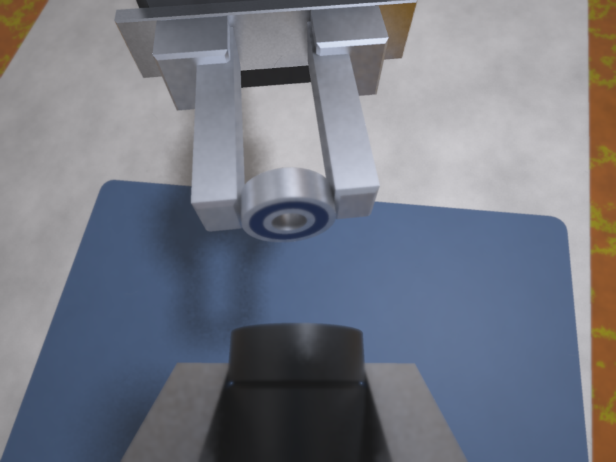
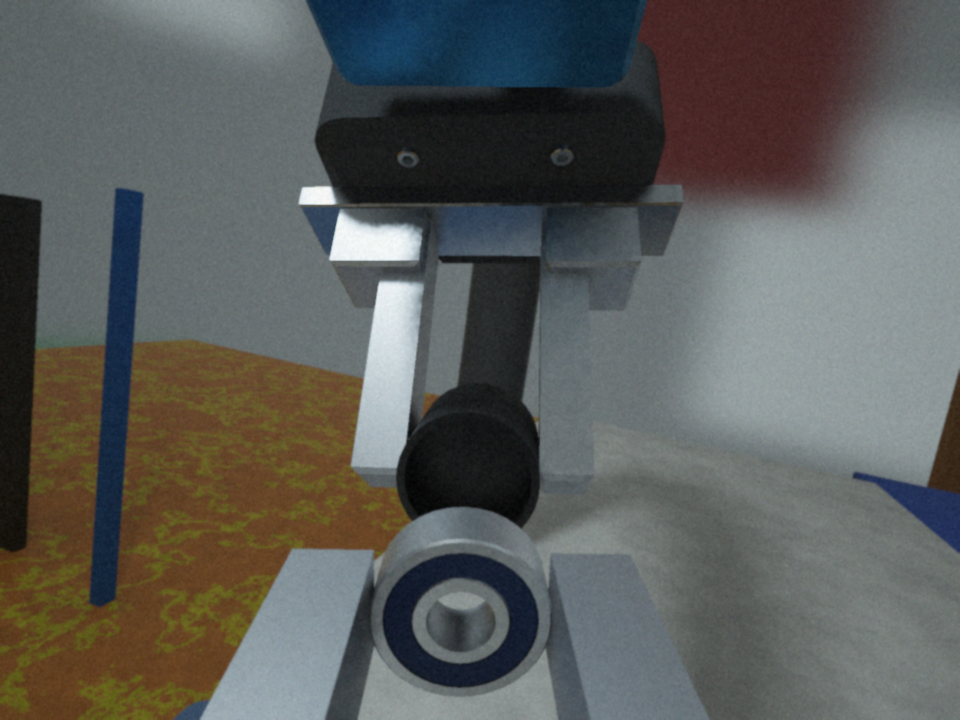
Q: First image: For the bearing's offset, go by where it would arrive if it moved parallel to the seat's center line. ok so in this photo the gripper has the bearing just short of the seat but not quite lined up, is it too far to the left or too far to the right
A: too far to the left
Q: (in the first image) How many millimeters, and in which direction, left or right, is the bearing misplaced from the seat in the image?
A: 2.2 mm, left
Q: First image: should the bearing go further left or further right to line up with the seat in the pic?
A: further right
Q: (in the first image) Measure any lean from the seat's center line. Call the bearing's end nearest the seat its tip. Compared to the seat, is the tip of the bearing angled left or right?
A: Right.
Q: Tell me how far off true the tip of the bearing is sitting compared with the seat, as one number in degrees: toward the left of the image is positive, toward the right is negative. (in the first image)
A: -6°
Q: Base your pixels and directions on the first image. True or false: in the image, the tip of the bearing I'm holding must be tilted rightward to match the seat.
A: False
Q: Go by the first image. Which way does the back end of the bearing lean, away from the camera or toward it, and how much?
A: Away from the camera, 3 degrees.
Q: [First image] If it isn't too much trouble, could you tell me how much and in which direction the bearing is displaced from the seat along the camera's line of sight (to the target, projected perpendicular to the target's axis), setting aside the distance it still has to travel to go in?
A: 3.2 mm away from the camera
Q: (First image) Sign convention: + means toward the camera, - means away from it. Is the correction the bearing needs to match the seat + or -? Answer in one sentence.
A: The correction is +.
